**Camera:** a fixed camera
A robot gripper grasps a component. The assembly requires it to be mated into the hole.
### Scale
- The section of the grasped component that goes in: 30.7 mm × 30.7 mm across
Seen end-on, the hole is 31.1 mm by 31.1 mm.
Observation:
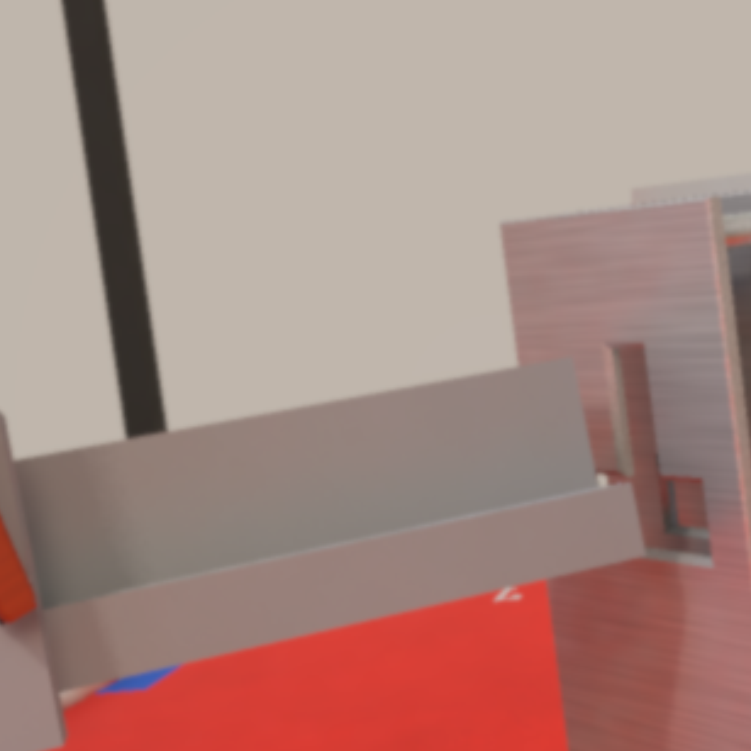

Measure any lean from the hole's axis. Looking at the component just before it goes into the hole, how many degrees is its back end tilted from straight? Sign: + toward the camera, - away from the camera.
-5°
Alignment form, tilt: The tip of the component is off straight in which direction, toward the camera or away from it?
The tip is off straight by 5° toward the camera.
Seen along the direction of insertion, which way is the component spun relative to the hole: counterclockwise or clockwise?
It's spun counterclockwise.
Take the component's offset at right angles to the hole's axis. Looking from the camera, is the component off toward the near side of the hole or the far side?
Far side
